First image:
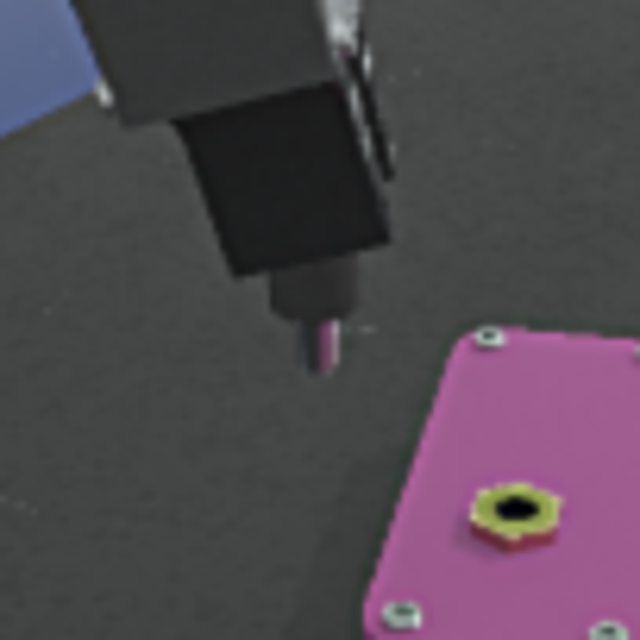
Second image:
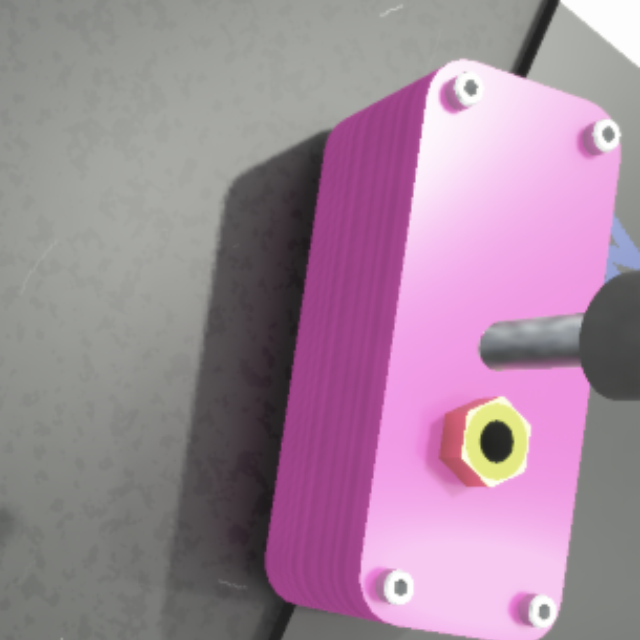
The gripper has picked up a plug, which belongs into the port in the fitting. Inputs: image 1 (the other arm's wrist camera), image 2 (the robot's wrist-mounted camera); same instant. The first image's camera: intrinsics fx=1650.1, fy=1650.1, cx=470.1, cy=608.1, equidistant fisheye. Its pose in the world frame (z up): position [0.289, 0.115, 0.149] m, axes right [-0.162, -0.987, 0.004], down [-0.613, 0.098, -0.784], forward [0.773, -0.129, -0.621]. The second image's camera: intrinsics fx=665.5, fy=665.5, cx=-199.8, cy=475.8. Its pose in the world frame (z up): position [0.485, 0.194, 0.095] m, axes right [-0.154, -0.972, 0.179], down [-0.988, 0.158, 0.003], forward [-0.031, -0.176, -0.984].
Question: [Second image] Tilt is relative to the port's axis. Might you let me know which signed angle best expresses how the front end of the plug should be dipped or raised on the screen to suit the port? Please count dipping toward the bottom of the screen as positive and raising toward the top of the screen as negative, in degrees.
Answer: +6°
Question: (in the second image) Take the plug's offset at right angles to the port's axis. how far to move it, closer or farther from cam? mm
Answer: farther, 26.0 mm
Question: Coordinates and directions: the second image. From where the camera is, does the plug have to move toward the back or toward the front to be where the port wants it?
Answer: back
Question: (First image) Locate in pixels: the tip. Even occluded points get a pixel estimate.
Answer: (319, 366)
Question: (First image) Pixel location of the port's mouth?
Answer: (516, 509)
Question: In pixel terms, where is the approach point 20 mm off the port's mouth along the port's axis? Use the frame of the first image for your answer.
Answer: (519, 383)
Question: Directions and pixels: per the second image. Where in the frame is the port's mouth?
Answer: (496, 441)
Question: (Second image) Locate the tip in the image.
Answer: (490, 346)
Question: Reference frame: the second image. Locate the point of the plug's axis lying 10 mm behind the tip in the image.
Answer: (613, 337)
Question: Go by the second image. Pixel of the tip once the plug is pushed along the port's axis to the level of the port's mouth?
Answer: (340, 370)
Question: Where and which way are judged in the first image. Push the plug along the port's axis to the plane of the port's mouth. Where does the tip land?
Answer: (324, 471)
